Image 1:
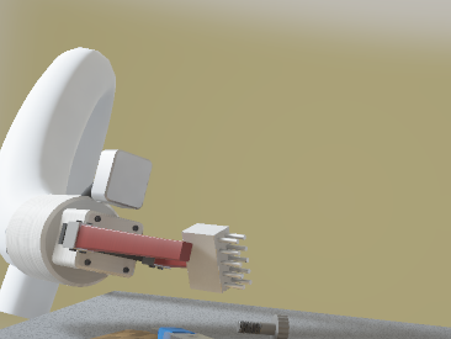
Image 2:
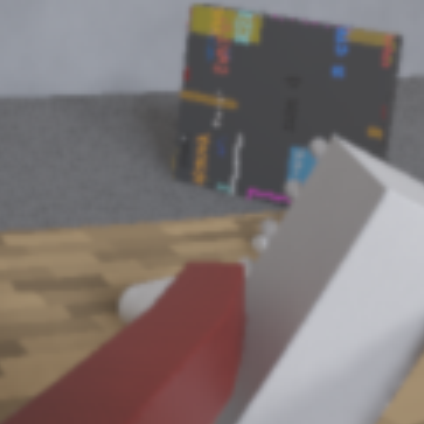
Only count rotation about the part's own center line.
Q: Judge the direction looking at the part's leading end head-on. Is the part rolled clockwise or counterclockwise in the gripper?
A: Counterclockwise

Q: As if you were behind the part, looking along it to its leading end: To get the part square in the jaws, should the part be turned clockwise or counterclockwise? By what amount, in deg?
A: Counterclockwise, 31°

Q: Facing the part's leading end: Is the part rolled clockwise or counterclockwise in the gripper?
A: Counterclockwise

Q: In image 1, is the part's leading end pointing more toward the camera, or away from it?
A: Toward

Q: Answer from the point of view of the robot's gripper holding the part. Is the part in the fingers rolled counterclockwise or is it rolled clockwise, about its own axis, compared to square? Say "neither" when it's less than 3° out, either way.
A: Clockwise
